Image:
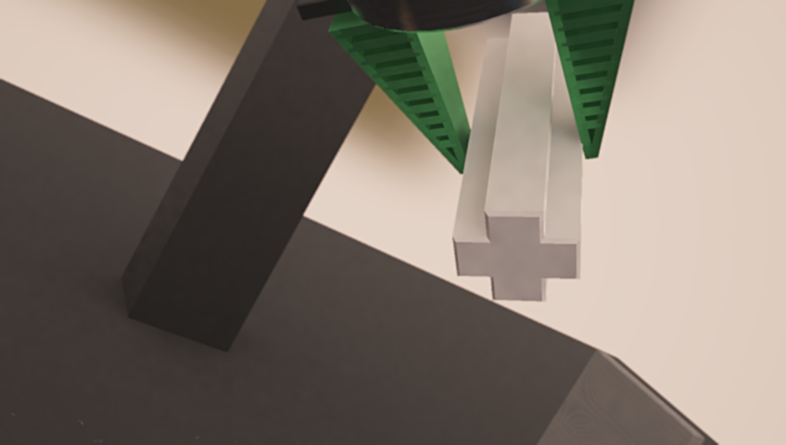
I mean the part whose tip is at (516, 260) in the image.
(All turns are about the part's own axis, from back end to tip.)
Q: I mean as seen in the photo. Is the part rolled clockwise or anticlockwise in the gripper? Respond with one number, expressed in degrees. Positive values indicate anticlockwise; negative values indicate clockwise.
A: -10
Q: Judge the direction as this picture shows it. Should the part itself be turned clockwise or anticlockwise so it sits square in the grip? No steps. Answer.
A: Anticlockwise
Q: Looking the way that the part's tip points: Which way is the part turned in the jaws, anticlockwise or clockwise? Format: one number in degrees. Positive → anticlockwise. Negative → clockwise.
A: 10
